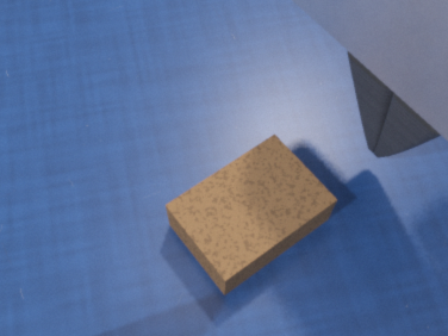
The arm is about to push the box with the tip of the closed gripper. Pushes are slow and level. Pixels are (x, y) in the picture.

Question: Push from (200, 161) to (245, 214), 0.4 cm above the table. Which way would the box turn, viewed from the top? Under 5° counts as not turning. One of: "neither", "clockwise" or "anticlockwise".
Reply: neither
